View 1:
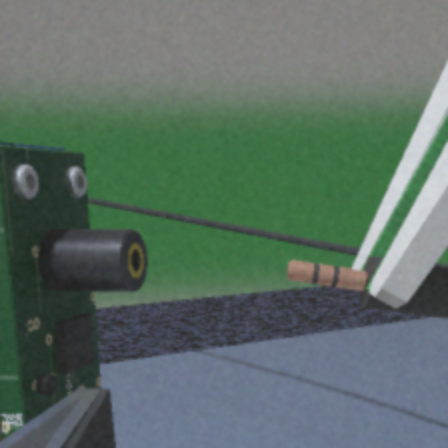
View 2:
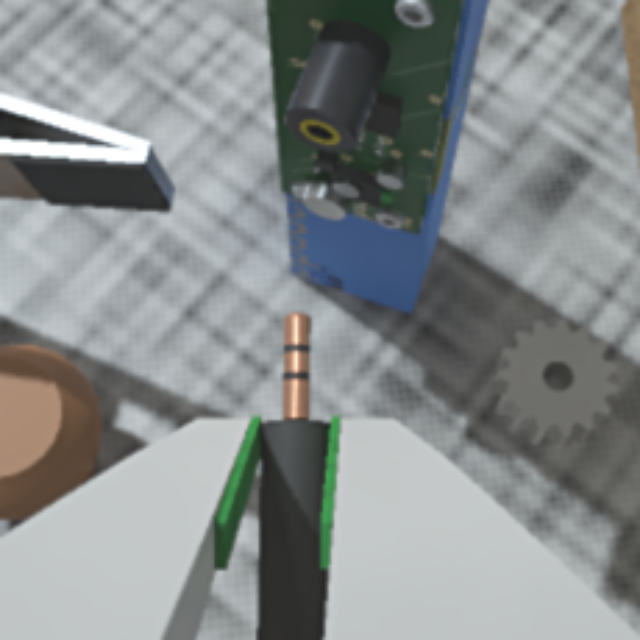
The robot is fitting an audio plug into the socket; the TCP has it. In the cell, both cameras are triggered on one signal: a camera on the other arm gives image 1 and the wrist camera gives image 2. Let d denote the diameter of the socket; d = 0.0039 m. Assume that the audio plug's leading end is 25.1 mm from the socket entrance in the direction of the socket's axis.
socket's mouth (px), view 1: (135, 260)
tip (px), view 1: (287, 269)
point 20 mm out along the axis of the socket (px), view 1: (249, 261)
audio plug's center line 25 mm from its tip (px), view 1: (427, 290)
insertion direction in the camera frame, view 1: [-0.98, -0.03, 0.20]
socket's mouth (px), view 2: (320, 132)
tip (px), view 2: (297, 314)
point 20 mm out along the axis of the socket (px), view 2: (268, 260)
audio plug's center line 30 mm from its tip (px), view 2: (294, 553)
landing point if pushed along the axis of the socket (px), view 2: (360, 151)
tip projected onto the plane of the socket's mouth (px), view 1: (150, 268)
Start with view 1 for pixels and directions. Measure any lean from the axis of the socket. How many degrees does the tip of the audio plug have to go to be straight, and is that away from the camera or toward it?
20°, away from the camera
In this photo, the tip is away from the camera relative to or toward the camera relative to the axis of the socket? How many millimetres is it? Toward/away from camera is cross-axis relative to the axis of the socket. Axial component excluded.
away, 6 mm
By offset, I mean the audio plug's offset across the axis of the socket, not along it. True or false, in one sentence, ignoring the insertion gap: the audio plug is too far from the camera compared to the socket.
True, it is too far from the camera.
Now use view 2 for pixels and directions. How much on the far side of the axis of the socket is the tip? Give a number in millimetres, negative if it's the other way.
1
